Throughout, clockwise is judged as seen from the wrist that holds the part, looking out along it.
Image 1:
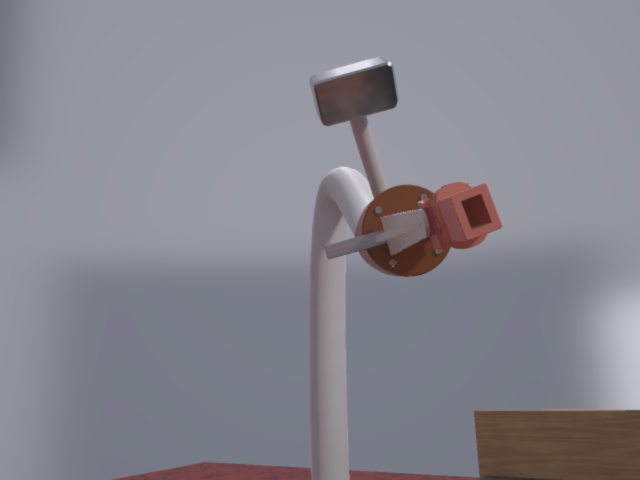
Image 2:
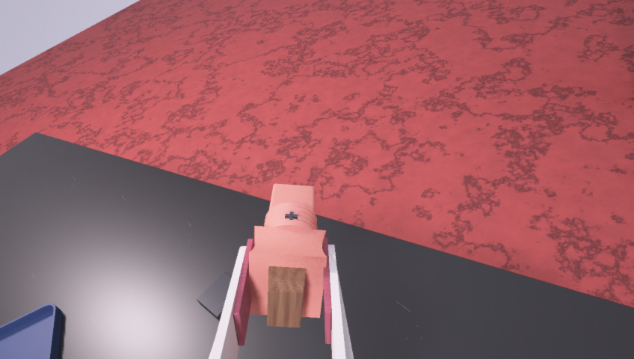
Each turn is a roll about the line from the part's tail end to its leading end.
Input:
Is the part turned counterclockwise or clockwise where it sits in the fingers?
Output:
Clockwise
